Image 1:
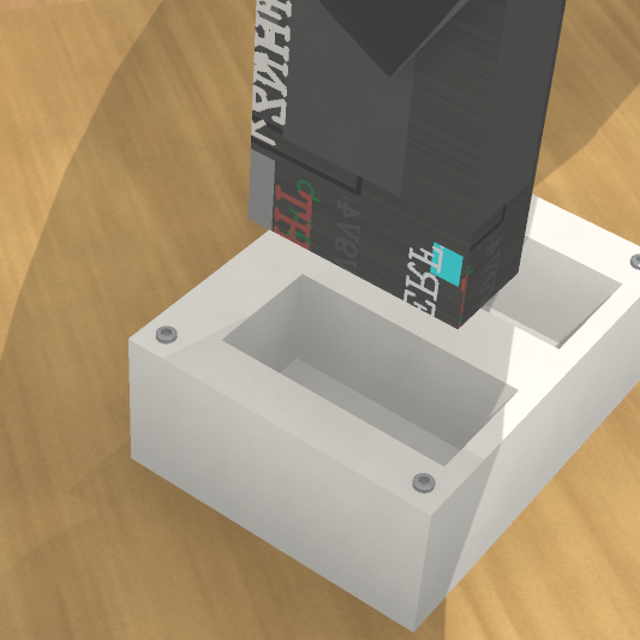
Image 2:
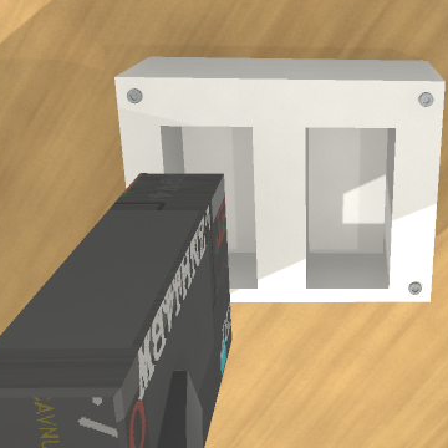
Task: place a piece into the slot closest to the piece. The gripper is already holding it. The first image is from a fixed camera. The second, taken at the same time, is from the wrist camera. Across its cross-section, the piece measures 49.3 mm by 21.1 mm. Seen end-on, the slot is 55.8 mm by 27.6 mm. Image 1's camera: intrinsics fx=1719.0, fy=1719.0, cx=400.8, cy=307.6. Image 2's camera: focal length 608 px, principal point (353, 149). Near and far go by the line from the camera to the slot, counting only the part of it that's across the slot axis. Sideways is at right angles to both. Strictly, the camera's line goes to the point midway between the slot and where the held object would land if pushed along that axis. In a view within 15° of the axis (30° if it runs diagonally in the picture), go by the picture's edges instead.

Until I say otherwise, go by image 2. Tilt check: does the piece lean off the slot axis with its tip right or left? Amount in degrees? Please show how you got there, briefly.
Tip at (189, 258)
50 mm back along its center line: (130, 386)
If it were straight, that would be at (129, 386)
The difference has a component of 0.1 px right
At about 5.39 px/mm, that's 0.1 / 5.39 = 0.0 mm
Its rear end leans asin(0.0 / 50) = 0° that way
Final answer: 0°

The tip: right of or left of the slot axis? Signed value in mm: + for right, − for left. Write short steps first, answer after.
Tip at (189, 258), slot at (211, 211)
Gap along the axis ≈ 31.2 mm
Pushed straight in, it lands at (211, 211)
Its miss has a component of 0.0 px left
Scale that way ≈ 3.21 px/mm
Offset = 0.0 / 3.21 = 0.0 mm
Final answer: 0.0

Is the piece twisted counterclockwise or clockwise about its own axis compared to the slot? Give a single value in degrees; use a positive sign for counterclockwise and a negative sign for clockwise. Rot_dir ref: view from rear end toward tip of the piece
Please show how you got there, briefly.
Across its tip, its midline runs from (152, 258) to (225, 259)
Matched to the slot, that would run from (152, 258) to (225, 259)
So it's rolled about 0°
Final answer: 0
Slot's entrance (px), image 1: (369, 365)
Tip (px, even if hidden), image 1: (381, 248)
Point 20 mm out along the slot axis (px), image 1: (377, 292)
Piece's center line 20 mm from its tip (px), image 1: (390, 166)
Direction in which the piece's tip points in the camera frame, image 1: [-0.09, 0.74, 0.66]
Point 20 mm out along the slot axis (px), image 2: (197, 239)
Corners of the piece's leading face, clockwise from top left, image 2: (144, 175), (221, 175), (229, 335), (159, 335)
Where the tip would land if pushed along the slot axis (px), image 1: (369, 365)

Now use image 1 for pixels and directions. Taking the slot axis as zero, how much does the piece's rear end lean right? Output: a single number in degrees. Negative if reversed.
0

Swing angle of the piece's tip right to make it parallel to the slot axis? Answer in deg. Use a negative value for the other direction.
0

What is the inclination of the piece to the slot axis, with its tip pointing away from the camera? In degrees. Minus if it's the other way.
0
